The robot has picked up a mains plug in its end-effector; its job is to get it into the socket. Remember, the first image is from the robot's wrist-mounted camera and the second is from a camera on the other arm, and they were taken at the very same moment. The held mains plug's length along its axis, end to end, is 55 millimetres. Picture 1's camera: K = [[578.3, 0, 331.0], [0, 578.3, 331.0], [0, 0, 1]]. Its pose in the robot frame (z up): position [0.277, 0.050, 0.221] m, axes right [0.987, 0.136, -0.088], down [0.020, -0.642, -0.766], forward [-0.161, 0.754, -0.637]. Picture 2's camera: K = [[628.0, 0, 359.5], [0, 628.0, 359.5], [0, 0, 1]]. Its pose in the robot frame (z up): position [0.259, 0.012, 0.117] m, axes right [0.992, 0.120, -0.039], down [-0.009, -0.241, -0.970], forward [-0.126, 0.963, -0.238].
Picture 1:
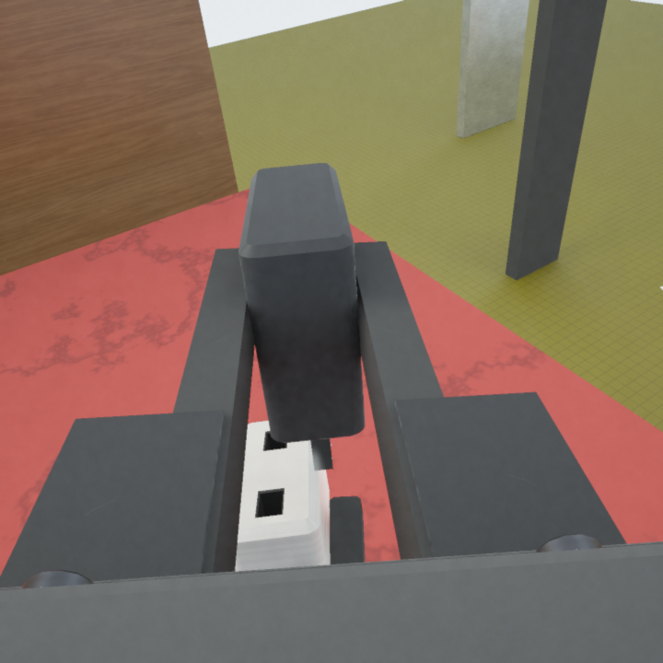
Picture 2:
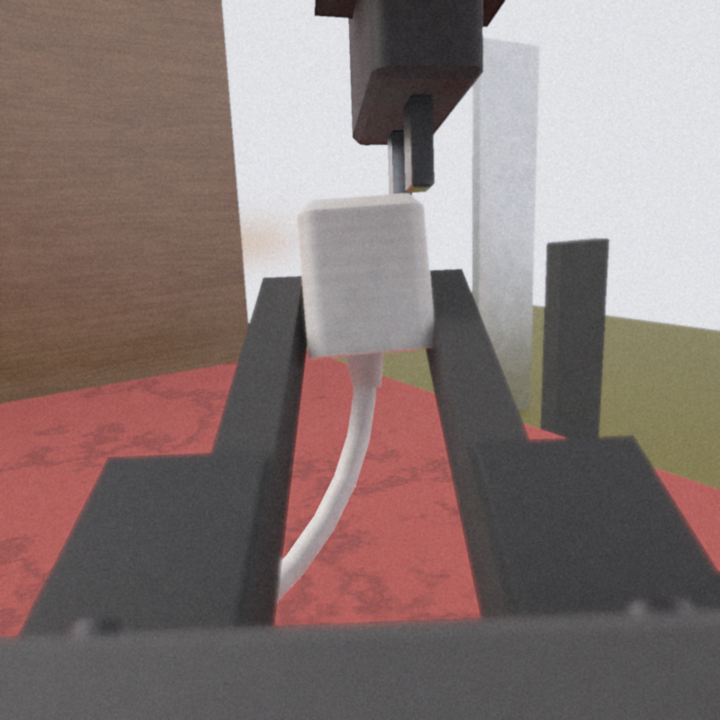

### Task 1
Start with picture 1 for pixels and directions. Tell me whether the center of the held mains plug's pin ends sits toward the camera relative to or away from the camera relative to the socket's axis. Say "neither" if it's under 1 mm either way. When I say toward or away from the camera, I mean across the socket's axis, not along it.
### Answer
away

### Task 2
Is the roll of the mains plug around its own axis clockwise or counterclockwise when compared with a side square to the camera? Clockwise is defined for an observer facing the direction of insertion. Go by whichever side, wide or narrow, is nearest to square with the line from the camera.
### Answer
clockwise

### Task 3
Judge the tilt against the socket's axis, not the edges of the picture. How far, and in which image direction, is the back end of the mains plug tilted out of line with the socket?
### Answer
2° to the right

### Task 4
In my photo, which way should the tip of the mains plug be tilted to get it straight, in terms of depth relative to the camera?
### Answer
Toward the camera

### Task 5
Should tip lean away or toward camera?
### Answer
toward
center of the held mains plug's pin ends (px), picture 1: (320, 427)
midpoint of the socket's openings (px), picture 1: (273, 468)
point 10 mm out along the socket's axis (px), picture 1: (265, 432)
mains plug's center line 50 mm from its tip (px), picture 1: (297, 224)
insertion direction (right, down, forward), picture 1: [0.13, 0.89, 0.43]
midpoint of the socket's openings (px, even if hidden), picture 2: (352, 221)
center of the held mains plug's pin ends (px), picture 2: (409, 200)
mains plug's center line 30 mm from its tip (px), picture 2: (405, 36)
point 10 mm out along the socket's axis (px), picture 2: (348, 166)
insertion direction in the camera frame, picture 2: [0.09, 1.00, 0.00]
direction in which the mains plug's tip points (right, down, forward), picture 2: [0.03, 0.99, 0.10]
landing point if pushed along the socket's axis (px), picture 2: (411, 225)
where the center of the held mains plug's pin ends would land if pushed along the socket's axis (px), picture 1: (323, 444)

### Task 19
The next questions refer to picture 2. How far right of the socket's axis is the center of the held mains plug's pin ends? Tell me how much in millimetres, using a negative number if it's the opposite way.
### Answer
10.8

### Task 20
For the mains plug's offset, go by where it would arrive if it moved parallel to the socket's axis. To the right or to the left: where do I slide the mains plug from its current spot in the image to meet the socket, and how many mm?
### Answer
To the left, 10.8 mm

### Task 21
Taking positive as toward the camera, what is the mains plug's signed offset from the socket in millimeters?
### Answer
-7.9 mm

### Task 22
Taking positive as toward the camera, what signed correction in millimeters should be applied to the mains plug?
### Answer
+7.9 mm
